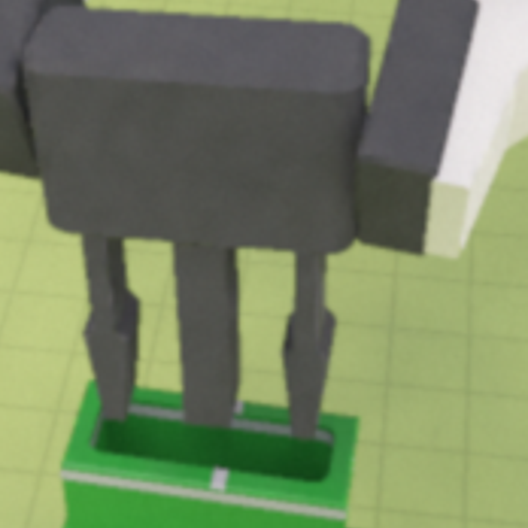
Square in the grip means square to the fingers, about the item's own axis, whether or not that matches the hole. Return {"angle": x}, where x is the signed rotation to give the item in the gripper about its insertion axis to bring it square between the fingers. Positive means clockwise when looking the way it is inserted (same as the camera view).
{"angle": 6}
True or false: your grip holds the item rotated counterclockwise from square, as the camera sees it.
True
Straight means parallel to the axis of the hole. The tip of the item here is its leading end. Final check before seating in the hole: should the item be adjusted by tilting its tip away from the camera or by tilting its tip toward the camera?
It should be adjusted by tilting its tip 2° away from the camera.
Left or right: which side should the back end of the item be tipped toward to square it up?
Right
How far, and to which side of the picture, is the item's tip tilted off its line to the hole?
2° to the right
